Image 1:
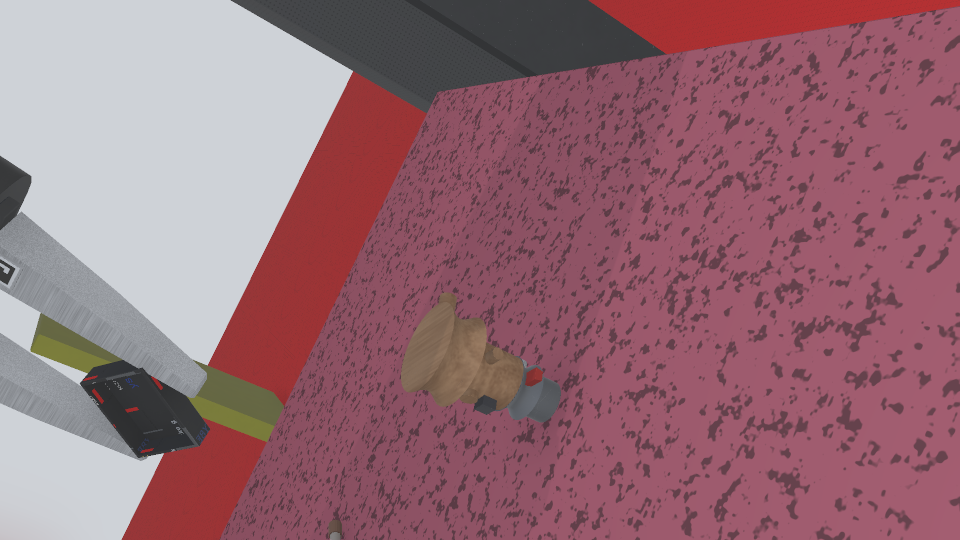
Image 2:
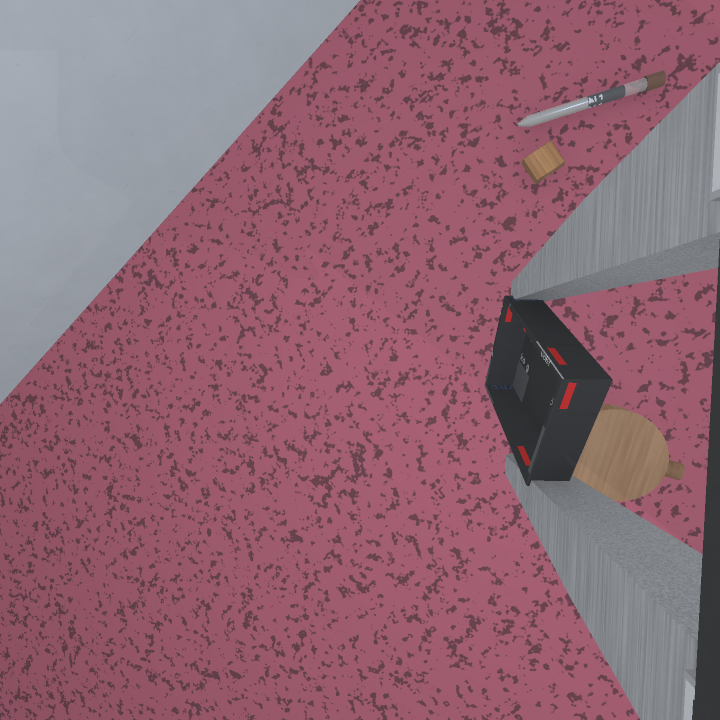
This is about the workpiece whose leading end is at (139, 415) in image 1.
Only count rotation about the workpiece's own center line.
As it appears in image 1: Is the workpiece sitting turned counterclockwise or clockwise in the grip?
clockwise
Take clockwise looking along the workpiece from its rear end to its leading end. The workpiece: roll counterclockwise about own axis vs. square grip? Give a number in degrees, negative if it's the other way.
30
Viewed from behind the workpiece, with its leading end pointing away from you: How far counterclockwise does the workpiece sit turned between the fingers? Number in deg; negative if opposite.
30
